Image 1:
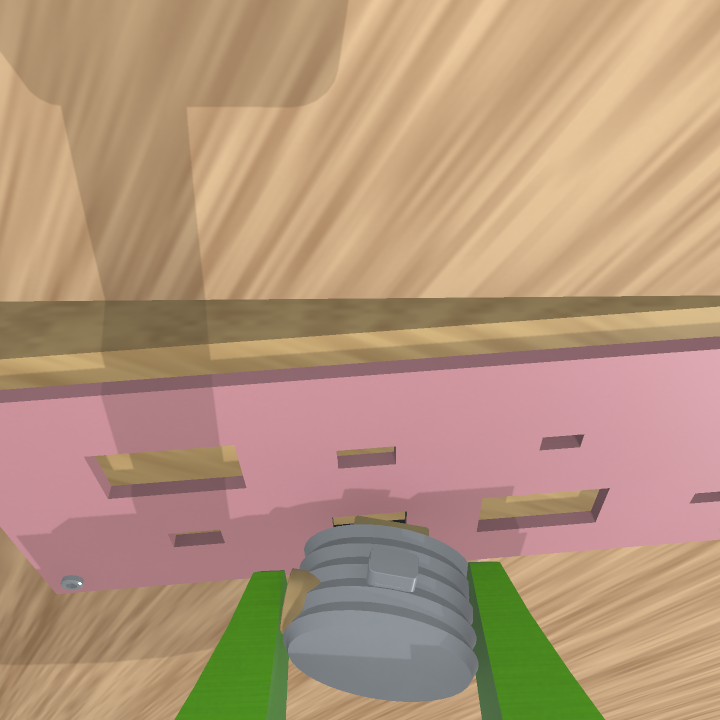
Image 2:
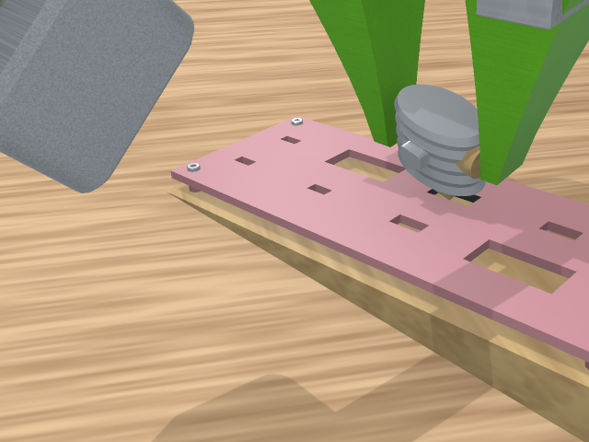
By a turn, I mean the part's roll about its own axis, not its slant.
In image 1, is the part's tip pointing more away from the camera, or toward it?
away
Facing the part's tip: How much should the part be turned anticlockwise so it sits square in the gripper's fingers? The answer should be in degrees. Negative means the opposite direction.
-10
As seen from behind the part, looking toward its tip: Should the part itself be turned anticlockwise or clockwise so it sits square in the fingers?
anticlockwise
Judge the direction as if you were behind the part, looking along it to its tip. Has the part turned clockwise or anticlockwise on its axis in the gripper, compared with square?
clockwise
